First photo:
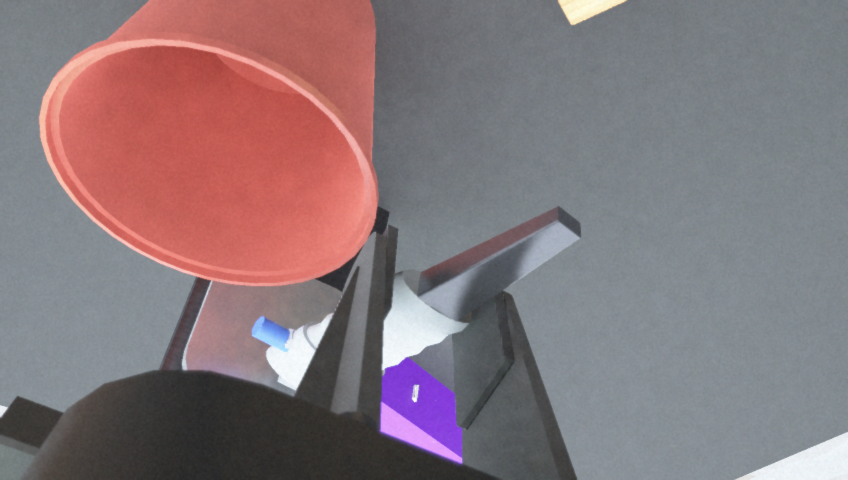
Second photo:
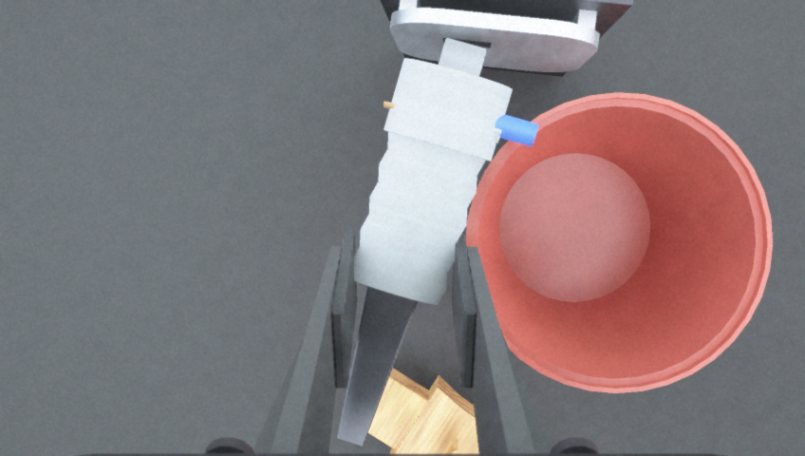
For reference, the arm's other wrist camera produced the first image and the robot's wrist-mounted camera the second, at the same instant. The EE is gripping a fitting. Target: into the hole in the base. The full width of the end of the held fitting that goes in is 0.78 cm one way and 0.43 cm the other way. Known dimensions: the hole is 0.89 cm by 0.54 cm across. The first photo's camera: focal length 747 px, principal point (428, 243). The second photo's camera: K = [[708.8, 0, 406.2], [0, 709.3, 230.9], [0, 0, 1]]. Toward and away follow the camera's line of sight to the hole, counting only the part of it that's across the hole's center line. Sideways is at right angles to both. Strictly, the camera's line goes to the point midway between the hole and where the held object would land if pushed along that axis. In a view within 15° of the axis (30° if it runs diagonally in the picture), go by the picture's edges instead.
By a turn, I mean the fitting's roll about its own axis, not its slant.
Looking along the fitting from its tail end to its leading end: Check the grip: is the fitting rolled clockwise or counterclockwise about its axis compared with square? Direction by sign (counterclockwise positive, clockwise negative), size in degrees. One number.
5
